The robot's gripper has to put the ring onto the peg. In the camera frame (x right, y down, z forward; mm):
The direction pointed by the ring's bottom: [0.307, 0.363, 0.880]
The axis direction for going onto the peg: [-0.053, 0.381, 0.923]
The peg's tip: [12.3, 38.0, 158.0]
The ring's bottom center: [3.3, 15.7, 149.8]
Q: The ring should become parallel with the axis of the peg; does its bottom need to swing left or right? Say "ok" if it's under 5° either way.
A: left
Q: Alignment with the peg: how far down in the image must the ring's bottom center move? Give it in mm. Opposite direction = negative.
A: 17
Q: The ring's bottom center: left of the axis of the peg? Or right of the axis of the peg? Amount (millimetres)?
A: 10 mm left
